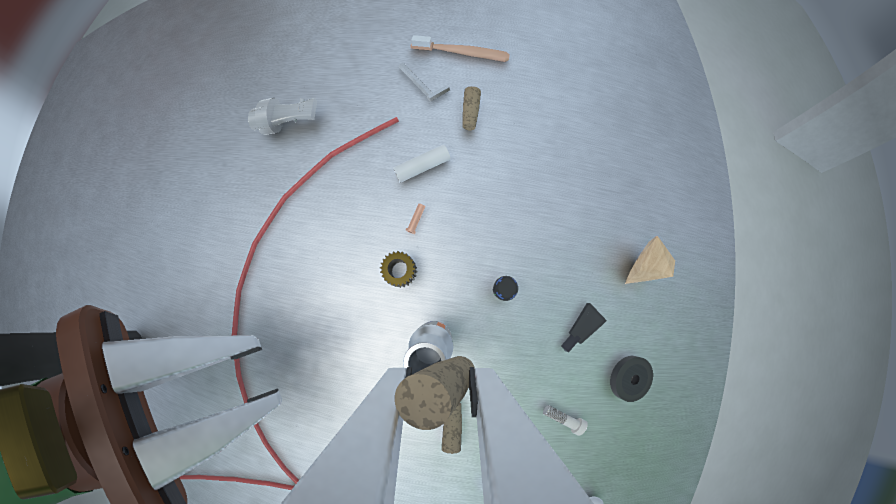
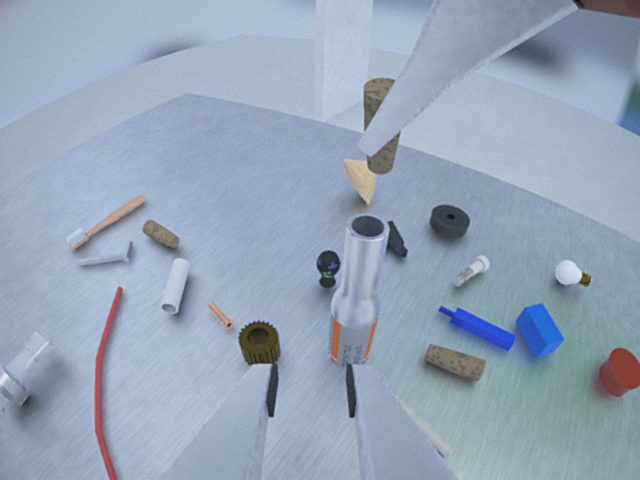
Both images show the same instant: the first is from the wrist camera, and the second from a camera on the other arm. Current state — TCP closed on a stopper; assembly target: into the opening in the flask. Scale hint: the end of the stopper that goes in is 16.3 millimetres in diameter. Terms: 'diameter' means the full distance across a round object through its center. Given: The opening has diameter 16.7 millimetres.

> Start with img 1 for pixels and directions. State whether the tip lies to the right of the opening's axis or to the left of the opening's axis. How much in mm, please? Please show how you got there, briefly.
Tip at (460, 370), opening at (424, 363)
Gap along the axis ≈ 26.0 mm
Pushed straight in, it lands at (457, 360)
Its miss has a component of 33.2 px right
Scale that way ≈ 2.04 px/mm
Offset = 33.2 / 2.04 = 16.3 mm
Final answer: right, 16.3 mm
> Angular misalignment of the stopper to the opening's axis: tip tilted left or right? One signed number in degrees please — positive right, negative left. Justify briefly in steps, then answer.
Tip at (460, 370)
30 mm back along its center line: (437, 389)
If it were straight, that would be at (464, 388)
The difference has a component of 26.3 px left
At about 3.08 px/mm, that's 26.3 / 3.08 = 8.5 mm
Its back end leans asin(8.5 / 30) = 16° that way, so its tip points right
Final answer: 16
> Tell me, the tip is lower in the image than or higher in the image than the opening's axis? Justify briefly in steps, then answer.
Tip at (460, 370), opening at (424, 363)
Gap along the axis ≈ 26.0 mm
Pushed straight in, it lands at (457, 360)
Its miss has a component of 3.4 px toward the top of the picture
Scale that way ≈ 1.97 px/mm
Offset = 3.4 / 1.97 = 1.7 mm
Final answer: higher
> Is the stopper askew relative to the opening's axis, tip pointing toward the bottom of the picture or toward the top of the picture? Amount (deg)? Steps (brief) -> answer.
Tip at (460, 370)
30 mm back along its center line: (437, 389)
If it were straight, that would be at (464, 388)
The difference has a component of 1.8 px toward the bottom of the picture
At about 2.9 px/mm, that's 1.8 / 2.9 = 0.6 mm
Its back end leans asin(0.6 / 30) = 1° that way, so its tip points toward the top of the picture
Final answer: up, 1°
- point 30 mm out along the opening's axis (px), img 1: (420, 376)
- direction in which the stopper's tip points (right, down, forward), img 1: [0.28, 0.14, 0.95]
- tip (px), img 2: (380, 165)
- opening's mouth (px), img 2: (368, 225)
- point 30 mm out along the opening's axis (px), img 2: (374, 174)
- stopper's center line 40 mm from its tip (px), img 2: (384, 98)
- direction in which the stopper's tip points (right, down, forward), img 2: [0.08, 0.53, 0.84]
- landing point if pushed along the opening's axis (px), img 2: (374, 207)
